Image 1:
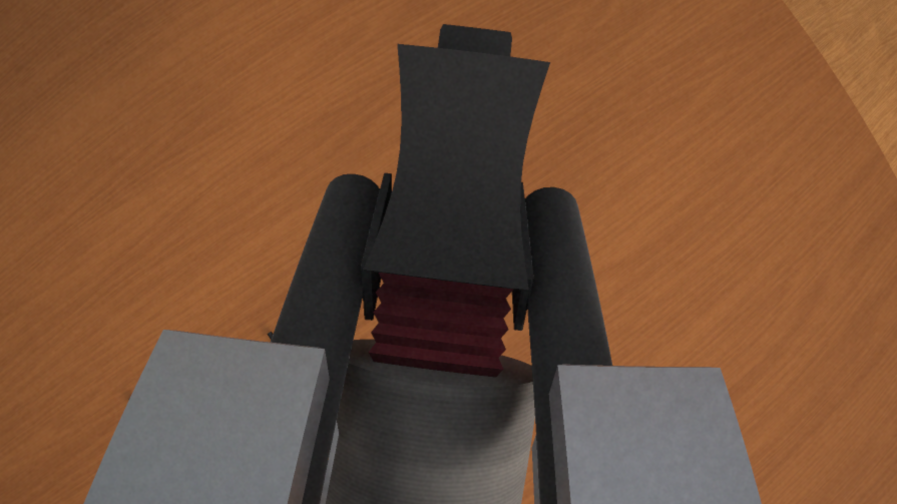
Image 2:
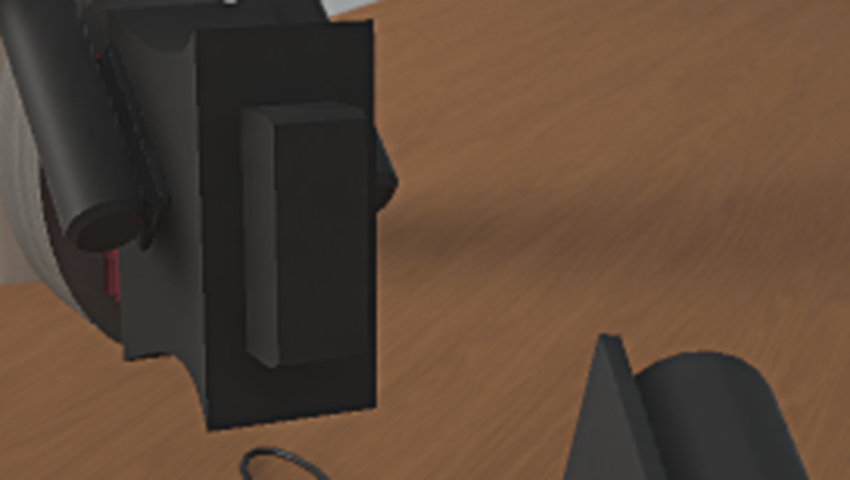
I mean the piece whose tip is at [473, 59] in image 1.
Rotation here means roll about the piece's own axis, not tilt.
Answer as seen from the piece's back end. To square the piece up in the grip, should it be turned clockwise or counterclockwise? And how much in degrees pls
0°
